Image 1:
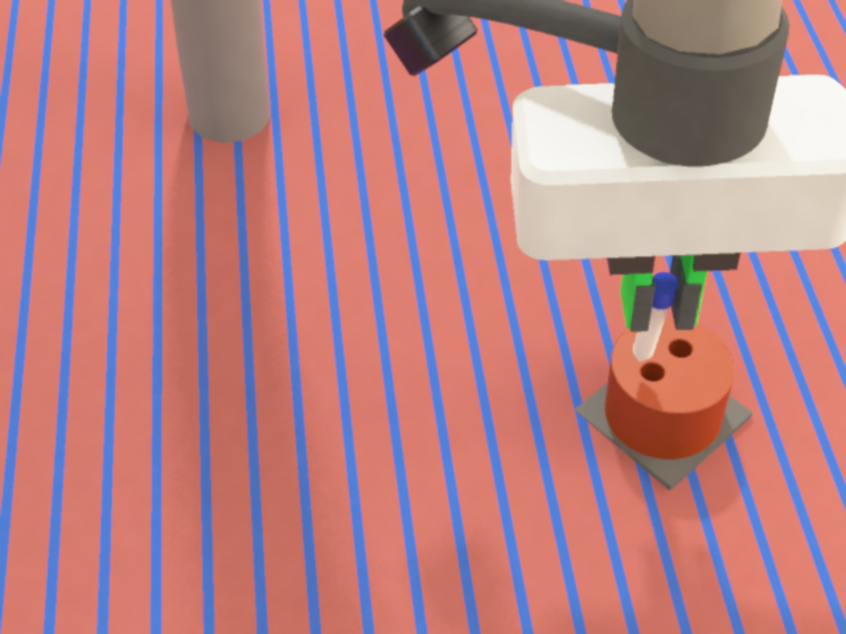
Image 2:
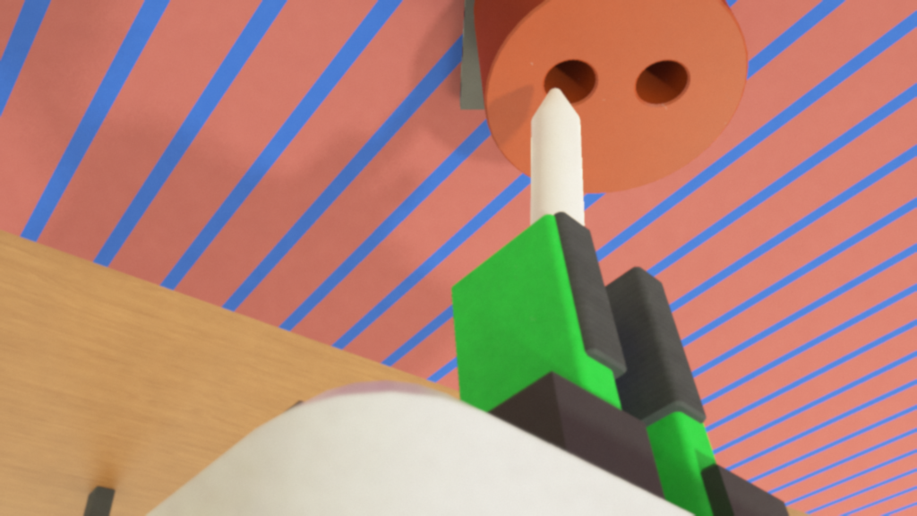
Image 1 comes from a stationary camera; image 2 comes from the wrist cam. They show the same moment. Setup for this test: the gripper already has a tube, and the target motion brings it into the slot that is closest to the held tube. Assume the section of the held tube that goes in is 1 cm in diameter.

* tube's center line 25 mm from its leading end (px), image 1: (648, 334)
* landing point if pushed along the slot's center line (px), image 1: (638, 372)
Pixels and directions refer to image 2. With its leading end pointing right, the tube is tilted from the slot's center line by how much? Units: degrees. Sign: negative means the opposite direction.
8.3
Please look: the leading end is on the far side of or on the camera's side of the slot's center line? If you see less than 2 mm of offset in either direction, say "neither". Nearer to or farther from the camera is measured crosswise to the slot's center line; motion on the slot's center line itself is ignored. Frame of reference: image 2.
camera's side
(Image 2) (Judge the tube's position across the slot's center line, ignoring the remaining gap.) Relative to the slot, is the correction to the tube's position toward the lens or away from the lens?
Away from the lens
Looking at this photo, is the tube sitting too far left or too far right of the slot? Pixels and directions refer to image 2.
It's sitting too far left.
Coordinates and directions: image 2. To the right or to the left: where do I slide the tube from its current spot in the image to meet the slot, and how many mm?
To the right, 3.6 mm
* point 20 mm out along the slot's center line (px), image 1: (657, 346)
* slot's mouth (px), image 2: (570, 83)
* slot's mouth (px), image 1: (652, 371)
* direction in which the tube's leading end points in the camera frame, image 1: [0.00, 0.50, 0.87]
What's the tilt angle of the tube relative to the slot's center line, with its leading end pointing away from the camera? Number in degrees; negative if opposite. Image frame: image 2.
-6.6
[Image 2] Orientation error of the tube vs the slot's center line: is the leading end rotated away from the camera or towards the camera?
towards
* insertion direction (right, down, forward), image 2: [-0.05, -0.72, 0.69]
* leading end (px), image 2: (555, 92)
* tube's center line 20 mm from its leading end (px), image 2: (556, 162)
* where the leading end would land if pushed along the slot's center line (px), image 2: (548, 66)
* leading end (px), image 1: (640, 359)
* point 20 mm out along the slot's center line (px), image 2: (583, 138)
